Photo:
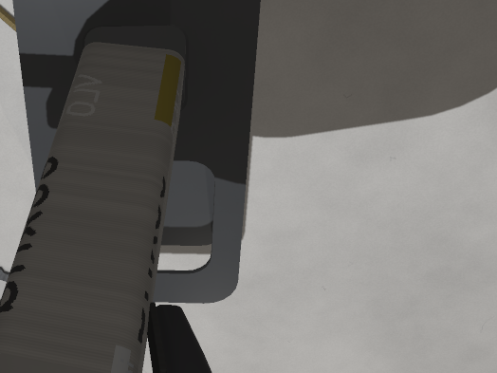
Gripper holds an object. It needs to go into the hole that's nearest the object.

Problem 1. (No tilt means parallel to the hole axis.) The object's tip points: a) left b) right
b
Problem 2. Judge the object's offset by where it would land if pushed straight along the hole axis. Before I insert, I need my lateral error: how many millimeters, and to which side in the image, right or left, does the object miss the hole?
1 mm, left
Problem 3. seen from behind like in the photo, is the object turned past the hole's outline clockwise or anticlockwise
clockwise
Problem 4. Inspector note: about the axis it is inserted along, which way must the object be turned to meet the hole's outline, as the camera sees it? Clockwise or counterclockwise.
counterclockwise
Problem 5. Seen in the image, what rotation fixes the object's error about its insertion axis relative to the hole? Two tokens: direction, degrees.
anticlockwise 3.5
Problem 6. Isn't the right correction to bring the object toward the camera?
No
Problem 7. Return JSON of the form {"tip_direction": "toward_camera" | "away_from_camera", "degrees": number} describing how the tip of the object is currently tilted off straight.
{"tip_direction": "toward_camera", "degrees": 11.4}
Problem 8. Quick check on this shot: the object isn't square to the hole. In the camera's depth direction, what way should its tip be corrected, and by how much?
Away from the camera, 11.4°
